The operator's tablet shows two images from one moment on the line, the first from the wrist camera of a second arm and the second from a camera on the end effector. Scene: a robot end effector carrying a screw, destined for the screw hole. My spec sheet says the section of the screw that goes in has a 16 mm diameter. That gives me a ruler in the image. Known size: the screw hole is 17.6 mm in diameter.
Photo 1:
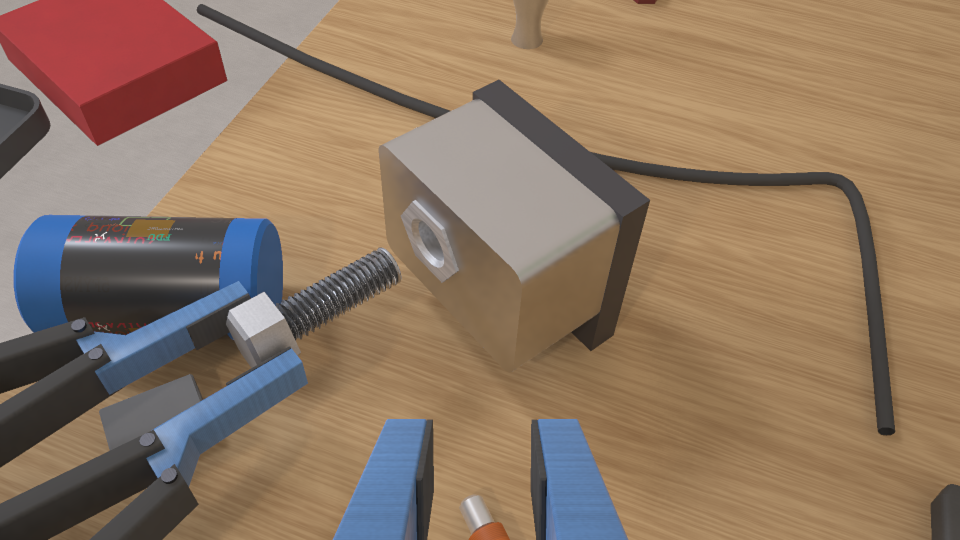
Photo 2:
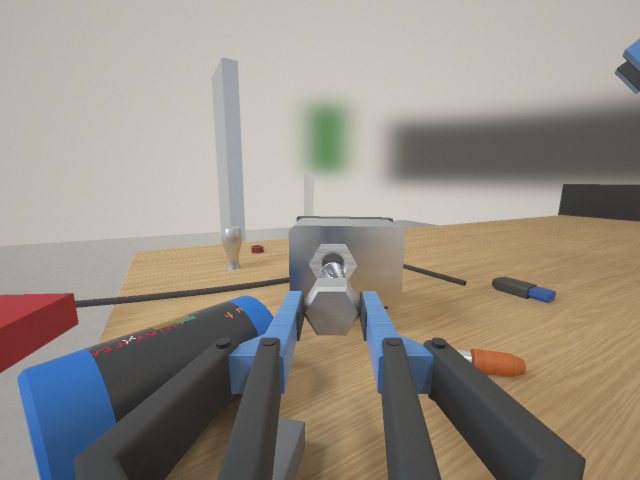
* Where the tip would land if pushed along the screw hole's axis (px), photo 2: [332, 265]
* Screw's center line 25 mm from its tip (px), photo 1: [334, 296]
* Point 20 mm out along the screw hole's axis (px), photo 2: [333, 273]
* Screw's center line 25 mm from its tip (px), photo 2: [332, 285]
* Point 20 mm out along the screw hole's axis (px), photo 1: [384, 267]
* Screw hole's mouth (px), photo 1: [427, 243]
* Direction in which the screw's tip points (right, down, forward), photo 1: [0.78, -0.47, 0.41]
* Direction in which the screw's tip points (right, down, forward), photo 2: [0.01, -0.19, 0.98]
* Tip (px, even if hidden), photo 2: [332, 272]
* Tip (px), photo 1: [390, 264]
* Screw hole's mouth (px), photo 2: [333, 265]
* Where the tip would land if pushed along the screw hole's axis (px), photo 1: [427, 244]
